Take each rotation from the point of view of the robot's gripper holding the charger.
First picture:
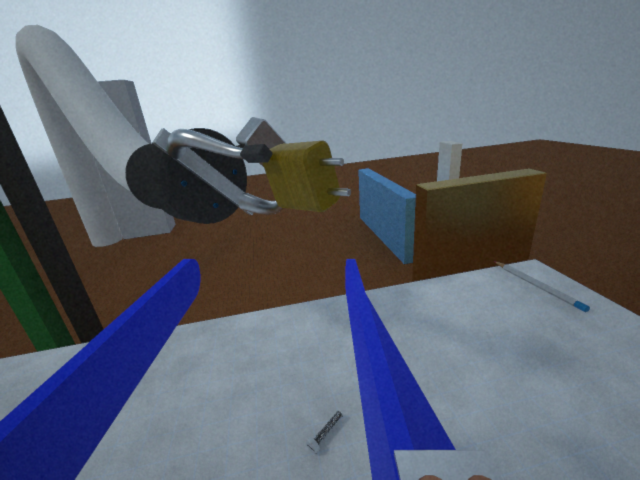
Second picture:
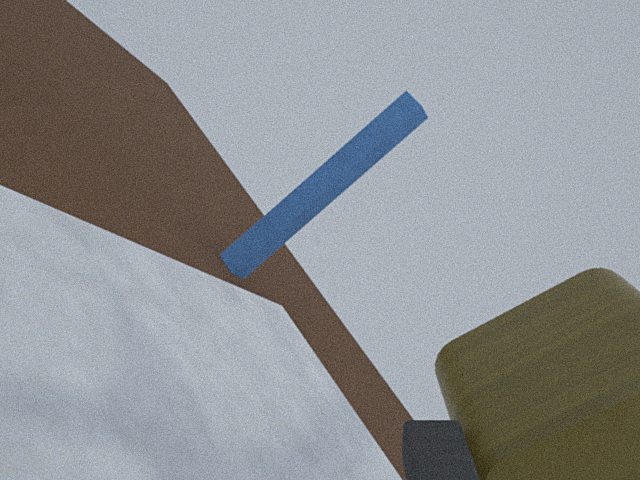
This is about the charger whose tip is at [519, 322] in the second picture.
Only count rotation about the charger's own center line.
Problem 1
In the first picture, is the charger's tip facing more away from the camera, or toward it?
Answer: Toward

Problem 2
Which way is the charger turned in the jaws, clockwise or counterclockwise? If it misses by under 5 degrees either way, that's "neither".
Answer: Counterclockwise

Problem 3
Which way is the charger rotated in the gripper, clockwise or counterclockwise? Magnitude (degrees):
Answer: 31 degrees counterclockwise

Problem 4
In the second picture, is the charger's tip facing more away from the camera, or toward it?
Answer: Away
